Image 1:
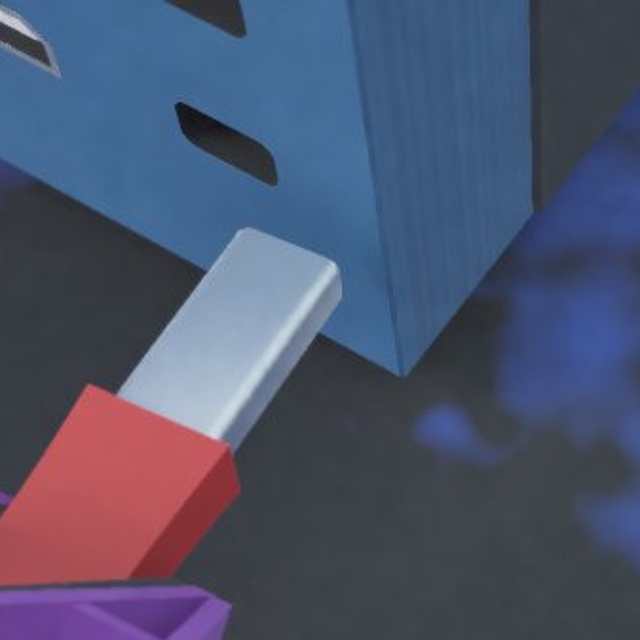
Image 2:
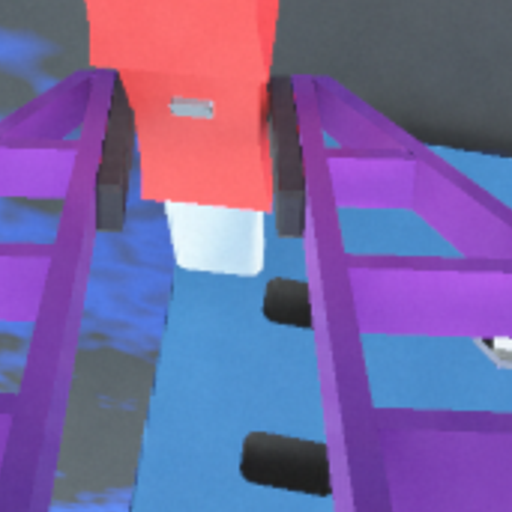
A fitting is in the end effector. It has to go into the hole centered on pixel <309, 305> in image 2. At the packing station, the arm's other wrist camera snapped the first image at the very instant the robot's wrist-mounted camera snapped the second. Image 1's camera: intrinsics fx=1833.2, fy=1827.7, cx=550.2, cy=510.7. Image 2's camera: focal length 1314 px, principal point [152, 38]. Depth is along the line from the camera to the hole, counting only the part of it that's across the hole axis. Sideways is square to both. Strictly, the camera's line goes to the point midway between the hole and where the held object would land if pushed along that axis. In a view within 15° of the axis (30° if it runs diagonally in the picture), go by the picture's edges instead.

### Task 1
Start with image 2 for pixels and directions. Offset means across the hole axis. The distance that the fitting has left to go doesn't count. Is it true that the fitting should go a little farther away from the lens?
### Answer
No
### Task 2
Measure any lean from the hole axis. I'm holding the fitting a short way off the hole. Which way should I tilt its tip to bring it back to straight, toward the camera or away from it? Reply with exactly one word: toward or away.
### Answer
toward
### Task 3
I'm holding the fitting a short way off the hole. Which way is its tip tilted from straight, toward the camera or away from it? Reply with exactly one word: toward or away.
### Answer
away
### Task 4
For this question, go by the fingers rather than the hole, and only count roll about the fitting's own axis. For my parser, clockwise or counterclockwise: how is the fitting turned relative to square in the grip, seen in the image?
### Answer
clockwise
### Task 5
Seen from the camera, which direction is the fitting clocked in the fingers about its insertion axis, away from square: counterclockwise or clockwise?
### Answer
clockwise
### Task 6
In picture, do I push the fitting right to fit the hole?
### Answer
Yes
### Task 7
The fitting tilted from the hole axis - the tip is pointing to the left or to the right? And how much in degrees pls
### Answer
Right, 5.8°
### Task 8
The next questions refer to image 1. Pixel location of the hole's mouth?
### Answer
[226, 144]
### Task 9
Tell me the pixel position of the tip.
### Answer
[292, 261]
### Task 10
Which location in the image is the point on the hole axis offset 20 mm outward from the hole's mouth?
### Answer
[82, 306]
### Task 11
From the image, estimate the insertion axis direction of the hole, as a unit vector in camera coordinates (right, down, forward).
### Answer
[0.53, -0.75, 0.39]
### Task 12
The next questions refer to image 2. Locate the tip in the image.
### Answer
[220, 252]
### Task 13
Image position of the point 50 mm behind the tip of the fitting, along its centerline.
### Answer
[190, 19]
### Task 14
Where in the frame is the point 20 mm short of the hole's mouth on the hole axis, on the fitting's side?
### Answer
[332, 228]
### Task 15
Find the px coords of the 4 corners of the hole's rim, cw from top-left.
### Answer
[267, 275], [356, 290], [352, 337], [260, 320]
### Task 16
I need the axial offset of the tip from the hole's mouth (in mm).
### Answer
6.1 mm
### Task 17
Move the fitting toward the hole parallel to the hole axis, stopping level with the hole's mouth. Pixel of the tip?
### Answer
[217, 275]
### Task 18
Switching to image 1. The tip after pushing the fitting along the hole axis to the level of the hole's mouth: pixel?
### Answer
[334, 212]
